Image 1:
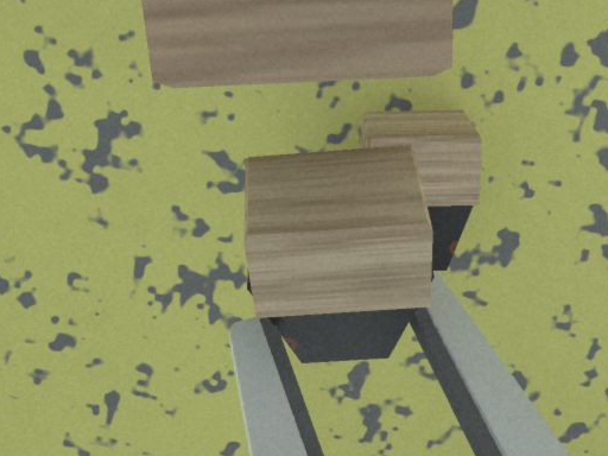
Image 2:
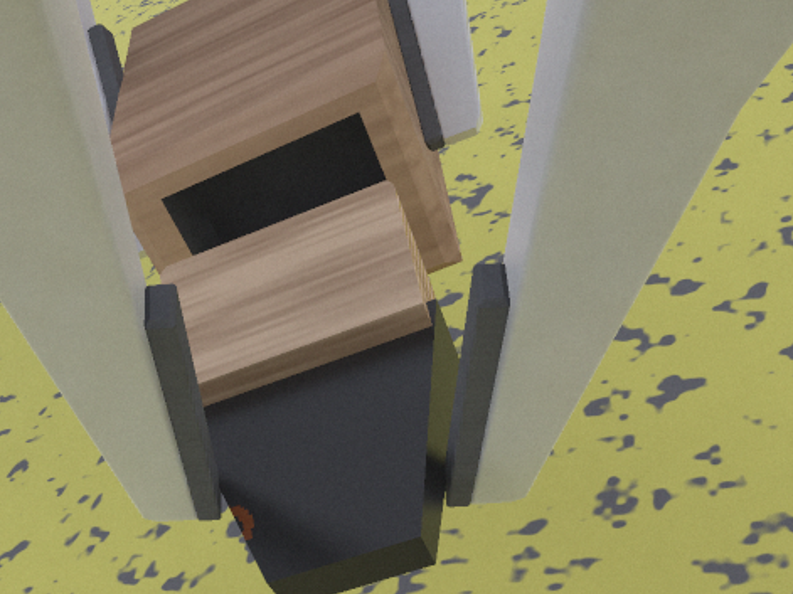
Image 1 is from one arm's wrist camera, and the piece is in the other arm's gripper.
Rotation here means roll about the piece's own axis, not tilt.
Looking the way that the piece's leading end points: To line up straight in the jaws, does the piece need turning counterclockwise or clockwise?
clockwise
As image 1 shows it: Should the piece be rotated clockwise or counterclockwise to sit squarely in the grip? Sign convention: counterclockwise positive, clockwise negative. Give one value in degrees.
17.7
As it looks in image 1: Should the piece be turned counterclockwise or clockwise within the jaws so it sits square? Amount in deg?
17.7 degrees counterclockwise
